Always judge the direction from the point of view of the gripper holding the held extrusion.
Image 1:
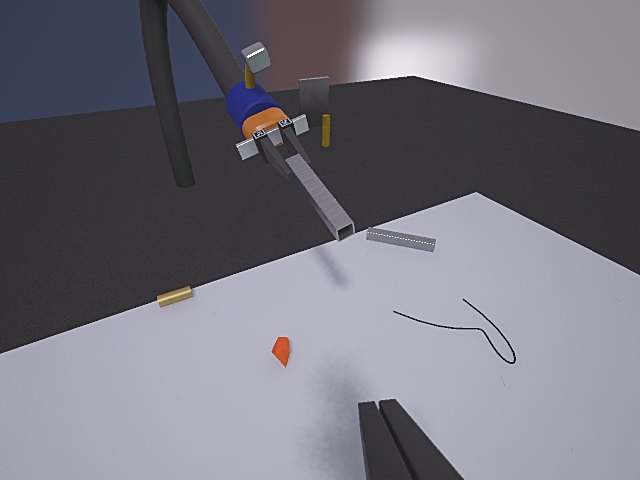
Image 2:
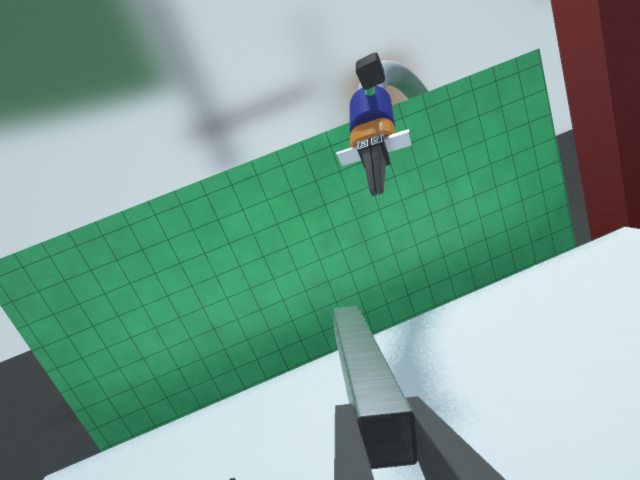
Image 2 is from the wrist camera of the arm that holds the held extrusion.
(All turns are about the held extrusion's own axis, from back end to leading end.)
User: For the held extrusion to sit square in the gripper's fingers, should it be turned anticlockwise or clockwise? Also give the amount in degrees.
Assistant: 0°

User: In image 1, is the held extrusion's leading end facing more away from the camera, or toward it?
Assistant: toward
